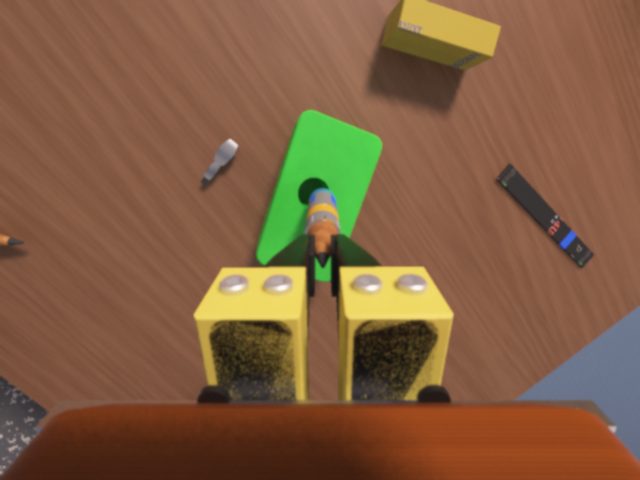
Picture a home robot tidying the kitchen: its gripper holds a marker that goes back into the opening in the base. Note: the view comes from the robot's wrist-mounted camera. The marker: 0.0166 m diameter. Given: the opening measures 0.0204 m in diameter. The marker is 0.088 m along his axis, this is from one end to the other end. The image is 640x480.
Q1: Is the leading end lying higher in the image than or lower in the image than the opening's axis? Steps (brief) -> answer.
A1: Leading end at (322, 201), opening at (313, 193)
Gap along the axis ≈ 3.4 mm
Pushed straight in, it lands at (321, 200)
Its miss has a component of 6.9 px down in the image
Scale that way ≈ 1.59 px/mm
Offset = 6.9 / 1.59 = 4.3 mm
=> lower

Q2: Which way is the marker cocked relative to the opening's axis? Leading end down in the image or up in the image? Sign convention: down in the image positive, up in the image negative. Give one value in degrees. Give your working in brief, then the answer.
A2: Leading end at (322, 201)
50 mm back along its center line: (322, 229)
If it were straight, that would be at (340, 212)
The difference has a component of 17.4 px down in the image
At about 2.07 px/mm, that's 17.4 / 2.07 = 8.4 mm
Its tail end leans asin(8.4 / 50) = 10° that way, so its leading end points up in the image
=> -10

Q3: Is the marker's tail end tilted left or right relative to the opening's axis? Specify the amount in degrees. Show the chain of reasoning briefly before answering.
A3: Leading end at (322, 201)
50 mm back along its center line: (322, 229)
If it were straight, that would be at (340, 212)
The difference has a component of 16.7 px left
At about 2.06 px/mm, that's 16.7 / 2.06 = 8.1 mm
Its tail end leans asin(8.1 / 50) = 9° that way, so its leading end points right
=> left, 9 deg

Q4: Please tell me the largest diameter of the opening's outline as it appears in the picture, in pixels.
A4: 32 px

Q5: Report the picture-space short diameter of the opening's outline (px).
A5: 32 px

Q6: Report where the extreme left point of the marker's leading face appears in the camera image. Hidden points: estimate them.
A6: (310, 200)

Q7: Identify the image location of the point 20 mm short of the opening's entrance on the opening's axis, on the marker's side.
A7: (318, 196)

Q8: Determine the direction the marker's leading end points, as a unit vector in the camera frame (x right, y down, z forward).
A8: [0.01, -0.39, 0.92]
